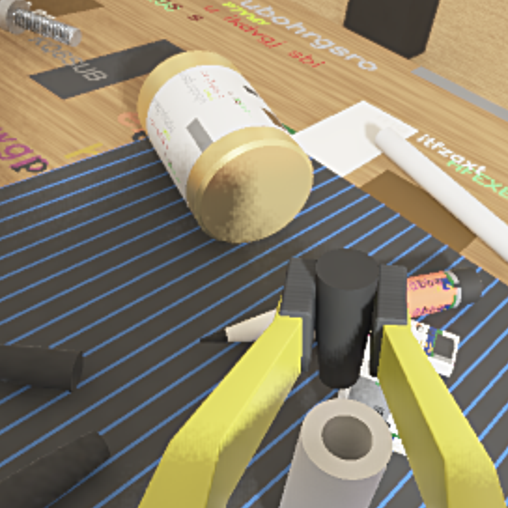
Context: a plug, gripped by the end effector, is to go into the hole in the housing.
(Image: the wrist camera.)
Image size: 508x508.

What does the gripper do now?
Tilt the plug's top 8.4° to the right, pivoting on its bottom. Shift the plug 8 mm to the right and 4 mm nearer to the camera. Then guide it straight in.
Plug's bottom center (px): (339, 373)
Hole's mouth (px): (347, 437)
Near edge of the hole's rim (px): (340, 458)
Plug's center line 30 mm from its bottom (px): (345, 290)
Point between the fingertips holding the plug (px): (345, 290)
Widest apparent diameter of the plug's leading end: 41 px
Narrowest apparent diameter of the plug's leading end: 32 px
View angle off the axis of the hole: 36.1°
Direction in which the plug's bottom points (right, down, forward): [-0.07, 0.77, 0.63]
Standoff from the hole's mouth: 20 mm
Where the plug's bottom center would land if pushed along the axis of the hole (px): (325, 417)
